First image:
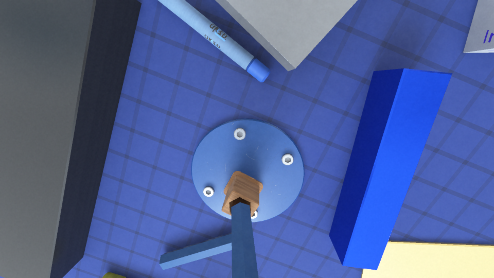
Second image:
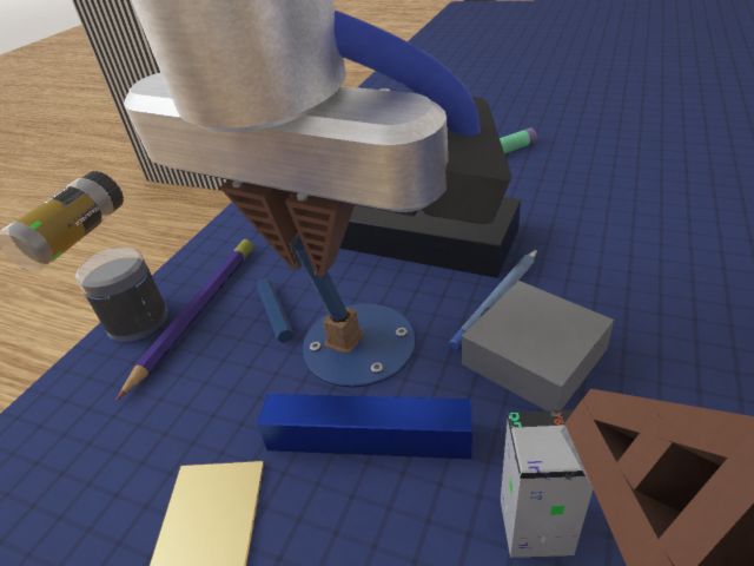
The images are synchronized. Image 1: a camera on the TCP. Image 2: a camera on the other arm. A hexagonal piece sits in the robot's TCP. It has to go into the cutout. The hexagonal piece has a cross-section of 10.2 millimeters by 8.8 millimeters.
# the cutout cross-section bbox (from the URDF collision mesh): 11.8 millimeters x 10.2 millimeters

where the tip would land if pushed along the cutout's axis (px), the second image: (339, 316)
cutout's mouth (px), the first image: (240, 207)

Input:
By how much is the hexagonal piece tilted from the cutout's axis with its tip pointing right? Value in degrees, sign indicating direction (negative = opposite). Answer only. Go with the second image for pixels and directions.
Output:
11

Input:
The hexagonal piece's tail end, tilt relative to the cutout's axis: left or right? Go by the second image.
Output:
left
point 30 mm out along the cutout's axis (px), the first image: (231, 261)
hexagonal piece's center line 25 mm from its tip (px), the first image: (244, 260)
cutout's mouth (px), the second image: (339, 315)
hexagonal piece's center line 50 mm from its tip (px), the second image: (306, 251)

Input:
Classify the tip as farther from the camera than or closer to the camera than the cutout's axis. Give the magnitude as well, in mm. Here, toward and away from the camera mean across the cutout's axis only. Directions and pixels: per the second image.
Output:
closer, 0.4 mm

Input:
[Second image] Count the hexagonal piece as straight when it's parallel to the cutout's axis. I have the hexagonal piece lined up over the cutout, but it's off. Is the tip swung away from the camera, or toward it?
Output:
Away from the camera.
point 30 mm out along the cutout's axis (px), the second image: (331, 272)
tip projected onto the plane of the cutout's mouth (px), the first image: (240, 208)
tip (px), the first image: (240, 209)
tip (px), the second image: (339, 314)
